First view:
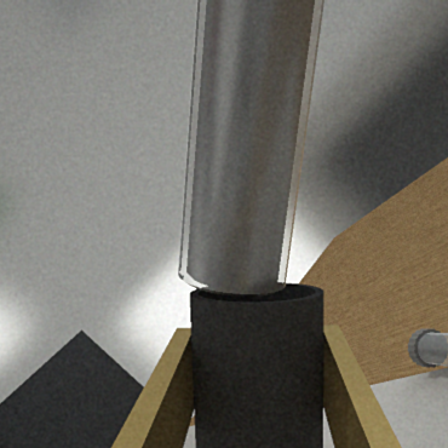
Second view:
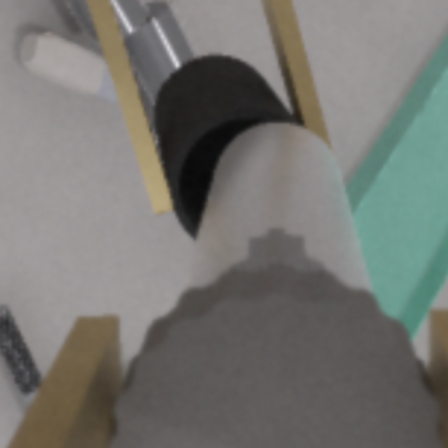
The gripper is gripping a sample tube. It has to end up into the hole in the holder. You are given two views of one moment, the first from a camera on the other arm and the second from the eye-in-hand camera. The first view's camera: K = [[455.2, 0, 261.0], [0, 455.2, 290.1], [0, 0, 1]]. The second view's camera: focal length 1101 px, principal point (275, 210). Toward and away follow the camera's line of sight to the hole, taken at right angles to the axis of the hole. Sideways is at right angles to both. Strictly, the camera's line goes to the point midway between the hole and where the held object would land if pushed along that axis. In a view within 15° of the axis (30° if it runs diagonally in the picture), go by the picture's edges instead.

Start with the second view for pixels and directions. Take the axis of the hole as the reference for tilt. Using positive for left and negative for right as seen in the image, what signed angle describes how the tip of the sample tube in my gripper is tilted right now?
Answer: -6°

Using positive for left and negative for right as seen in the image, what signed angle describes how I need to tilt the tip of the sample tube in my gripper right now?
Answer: 6°

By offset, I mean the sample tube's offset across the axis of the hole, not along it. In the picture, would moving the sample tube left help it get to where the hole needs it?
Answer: Yes

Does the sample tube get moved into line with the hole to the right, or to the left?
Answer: left

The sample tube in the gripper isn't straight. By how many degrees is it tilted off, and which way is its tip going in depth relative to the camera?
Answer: 8°, tip away from the camera

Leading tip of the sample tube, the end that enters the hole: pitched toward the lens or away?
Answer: Away

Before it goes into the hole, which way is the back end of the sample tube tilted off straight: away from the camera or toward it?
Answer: The back end is tilted 8° toward the camera.
